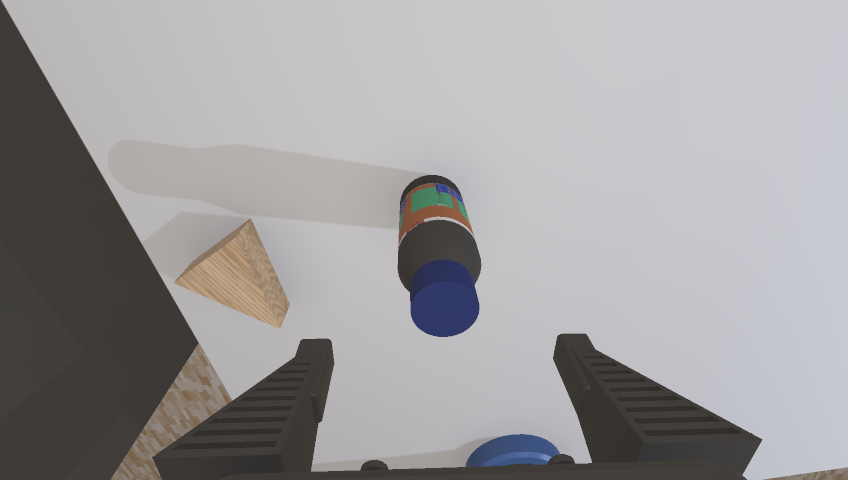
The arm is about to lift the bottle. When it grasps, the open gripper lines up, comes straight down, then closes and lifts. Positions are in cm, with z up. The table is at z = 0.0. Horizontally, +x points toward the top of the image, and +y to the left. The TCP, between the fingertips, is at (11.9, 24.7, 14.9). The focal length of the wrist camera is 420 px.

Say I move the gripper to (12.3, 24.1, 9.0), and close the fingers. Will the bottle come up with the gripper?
No

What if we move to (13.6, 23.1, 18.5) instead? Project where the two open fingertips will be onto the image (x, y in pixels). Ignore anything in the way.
(374, 410) and (693, 402)

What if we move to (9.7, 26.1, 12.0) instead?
(312, 344) and (485, 340)

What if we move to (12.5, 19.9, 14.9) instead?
(491, 332) and (711, 327)

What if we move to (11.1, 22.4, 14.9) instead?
(410, 368) and (623, 363)
